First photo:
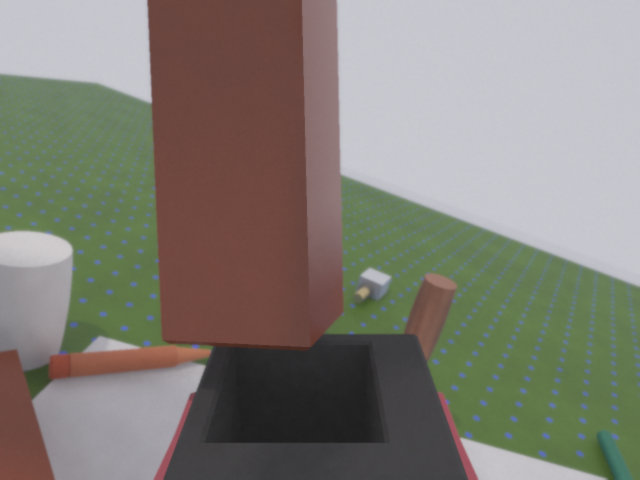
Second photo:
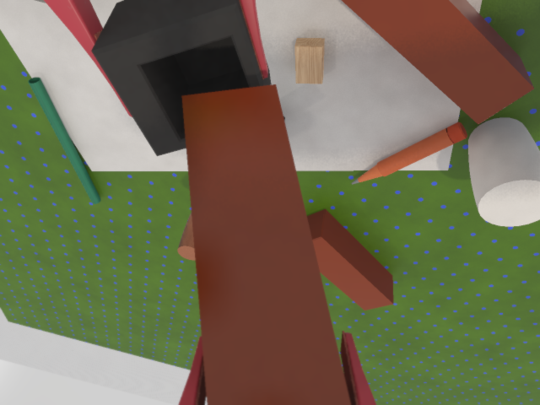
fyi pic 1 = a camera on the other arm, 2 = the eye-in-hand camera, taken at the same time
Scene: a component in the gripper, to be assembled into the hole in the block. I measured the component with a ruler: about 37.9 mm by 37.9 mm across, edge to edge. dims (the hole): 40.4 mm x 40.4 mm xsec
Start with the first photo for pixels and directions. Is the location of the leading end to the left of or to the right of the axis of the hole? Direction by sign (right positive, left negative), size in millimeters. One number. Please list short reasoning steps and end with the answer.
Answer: Leading end at (262, 329), hole at (298, 383)
Gap along the axis ≈ 10.5 mm
Pushed straight in, it lands at (263, 361)
Its miss has a component of 34.0 px left
Scale that way ≈ 3.7 px/mm
Offset = 34.0 / 3.7 = 9.2 mm
So: -9.2
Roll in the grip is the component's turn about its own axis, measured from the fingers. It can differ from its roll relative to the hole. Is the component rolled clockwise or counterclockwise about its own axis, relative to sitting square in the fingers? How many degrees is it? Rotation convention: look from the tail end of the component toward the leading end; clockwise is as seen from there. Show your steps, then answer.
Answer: Across its leading end, its midline runs from (203, 326) to (325, 331)
Square in the fingers, that would run from (202, 327) to (325, 331)
So it's rolled about 1° clockwise
So: 1° clockwise
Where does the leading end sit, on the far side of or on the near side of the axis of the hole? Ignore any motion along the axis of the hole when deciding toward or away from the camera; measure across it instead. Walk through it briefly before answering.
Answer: The first photo: leading end at (262, 329), hole at (298, 383)
The second photo: leading end at (232, 119), hole at (203, 93)
Let g be the gap along the axis, d the offset away from the first photo's camera, and s the offset to the right in the first photo
s ≈ -9.2 mm
In the first photo it looks 14.7 mm out along the axis: 0.81 g + 0.59 d + 0.03 s = 14.7
In the second photo it looks 13.6 mm across the axis (right is positive): 0.53 d - 0.85 s = 13.6
Solving: g = 10.5 mm, d = 10.9 mm
So: Far side
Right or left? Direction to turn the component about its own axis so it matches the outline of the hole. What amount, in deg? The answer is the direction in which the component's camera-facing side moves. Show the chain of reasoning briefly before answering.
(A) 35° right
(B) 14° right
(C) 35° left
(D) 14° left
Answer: Across its leading end, its midline runs from (203, 326) to (325, 331)
Matched to the hole, that would run from (197, 330) to (326, 327)
So it's rolled about 14° left
So: B
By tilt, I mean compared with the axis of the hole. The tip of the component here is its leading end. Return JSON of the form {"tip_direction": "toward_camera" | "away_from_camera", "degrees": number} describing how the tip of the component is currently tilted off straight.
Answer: {"tip_direction": "toward_camera", "degrees": 16}
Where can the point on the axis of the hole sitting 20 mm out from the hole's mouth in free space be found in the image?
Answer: (297, 316)
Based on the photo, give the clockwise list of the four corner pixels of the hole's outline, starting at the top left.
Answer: (233, 342), (368, 342), (385, 439), (204, 439)
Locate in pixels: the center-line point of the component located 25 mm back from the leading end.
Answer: (259, 238)
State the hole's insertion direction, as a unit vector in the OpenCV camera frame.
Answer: [0.00, 0.94, 0.34]
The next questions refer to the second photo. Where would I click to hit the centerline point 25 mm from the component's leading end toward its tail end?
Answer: (240, 165)
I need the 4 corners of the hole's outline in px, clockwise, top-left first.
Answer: (139, 66), (231, 37), (260, 118), (180, 140)
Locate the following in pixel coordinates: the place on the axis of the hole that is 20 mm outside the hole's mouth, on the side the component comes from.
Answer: (201, 119)
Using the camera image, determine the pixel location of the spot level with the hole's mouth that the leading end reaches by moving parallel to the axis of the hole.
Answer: (232, 106)
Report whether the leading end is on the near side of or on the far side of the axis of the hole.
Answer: Far side
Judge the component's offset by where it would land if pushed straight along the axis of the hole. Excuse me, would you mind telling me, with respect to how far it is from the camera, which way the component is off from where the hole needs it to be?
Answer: Too far from the camera
